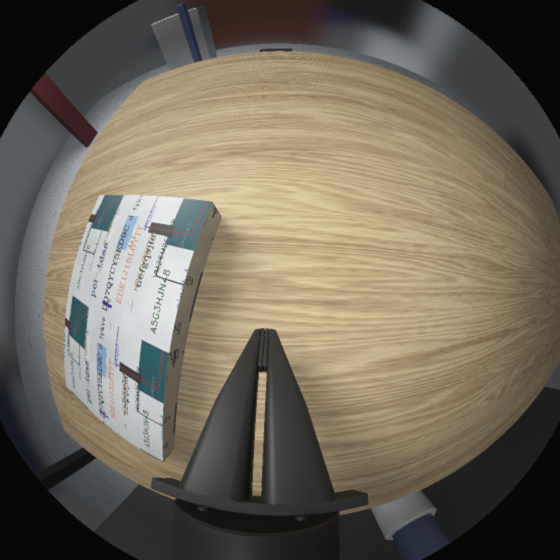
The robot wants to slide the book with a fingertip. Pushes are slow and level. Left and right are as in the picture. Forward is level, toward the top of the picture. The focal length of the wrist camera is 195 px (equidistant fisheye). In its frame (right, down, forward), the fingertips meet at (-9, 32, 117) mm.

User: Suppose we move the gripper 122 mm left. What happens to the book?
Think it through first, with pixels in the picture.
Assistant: The push goes from (265, 332) to (118, 319).
In the picture, it goes mostly left.
The center of mass is at (112, 320).
The push's line passes through the center of mass.
Pushing left, through the center of mass, slides it with almost no turn.
Answer: It slides along with almost no turn.
